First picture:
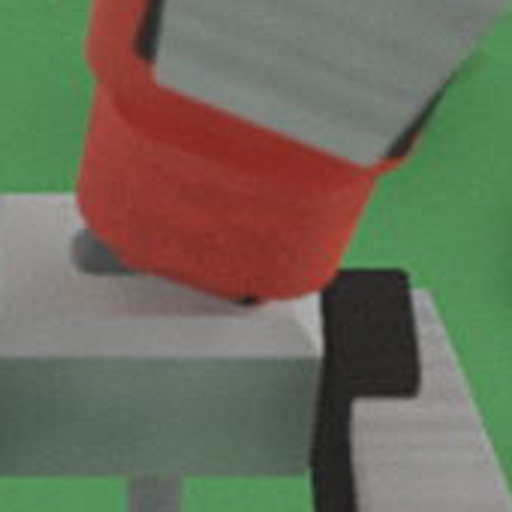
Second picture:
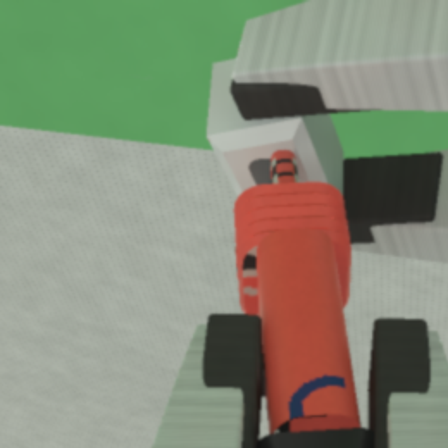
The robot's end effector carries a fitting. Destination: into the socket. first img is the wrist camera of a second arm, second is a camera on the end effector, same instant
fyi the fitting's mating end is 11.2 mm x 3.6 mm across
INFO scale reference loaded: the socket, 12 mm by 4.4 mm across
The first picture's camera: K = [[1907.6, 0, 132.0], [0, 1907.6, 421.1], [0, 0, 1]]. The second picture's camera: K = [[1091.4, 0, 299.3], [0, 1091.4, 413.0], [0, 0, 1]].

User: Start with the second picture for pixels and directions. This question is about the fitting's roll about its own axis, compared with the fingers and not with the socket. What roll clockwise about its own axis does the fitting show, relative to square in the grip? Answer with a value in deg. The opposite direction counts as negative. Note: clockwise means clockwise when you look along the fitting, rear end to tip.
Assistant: -1
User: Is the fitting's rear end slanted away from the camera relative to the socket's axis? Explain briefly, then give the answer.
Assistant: If it were straight, the fitting would be seen about 49° from end-on
It's seen about 39° from end-on
Its rear end leans 49 - 39 = 10° toward the camera, so its tip points away from the camera
Answer: no
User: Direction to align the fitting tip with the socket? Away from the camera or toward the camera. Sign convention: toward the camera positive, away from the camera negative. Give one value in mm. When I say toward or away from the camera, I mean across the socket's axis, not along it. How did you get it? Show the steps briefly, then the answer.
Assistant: The second picture: tip at [283, 179], socket at [272, 186]
The first picture: tip at [195, 266], socket at [161, 249]
Let g be the gap along the axis, d the offset away from the second picture's camera, and s the offset to the right in the second picture
s ≈ 1.5 mm
In the second picture it looks -1.0 mm out along the axis: 0.76 g + 0.65 d = -1.0
In the first picture it looks 2.2 mm across the axis (right is positive): -0.95 d - 0.31 s = 2.2
Solving: g = 1.1 mm, d = -2.8 mm
Answer: -2.8
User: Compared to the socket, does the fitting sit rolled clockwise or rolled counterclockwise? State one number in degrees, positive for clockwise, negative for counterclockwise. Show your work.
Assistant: Across its tip, its midline runs from [271, 180] to [295, 179]
Matched to the socket, that would run from [271, 183] to [294, 176]
So it's rolled about 17° clockwise
Answer: +17
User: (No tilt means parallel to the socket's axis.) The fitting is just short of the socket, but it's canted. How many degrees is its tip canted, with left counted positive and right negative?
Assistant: +6°
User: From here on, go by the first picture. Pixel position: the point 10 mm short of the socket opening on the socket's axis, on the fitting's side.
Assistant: [163, 144]
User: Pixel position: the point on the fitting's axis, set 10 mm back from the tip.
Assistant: [222, 181]
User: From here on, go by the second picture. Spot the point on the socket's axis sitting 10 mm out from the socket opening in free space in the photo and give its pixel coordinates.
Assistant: [269, 240]
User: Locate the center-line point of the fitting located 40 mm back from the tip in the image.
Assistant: [308, 393]
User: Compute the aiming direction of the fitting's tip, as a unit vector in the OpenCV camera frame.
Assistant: [-0.08, -0.78, 0.62]
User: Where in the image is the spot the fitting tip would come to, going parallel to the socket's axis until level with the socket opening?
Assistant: [283, 173]
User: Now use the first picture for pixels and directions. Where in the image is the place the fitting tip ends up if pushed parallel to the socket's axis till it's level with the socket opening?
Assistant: [194, 277]
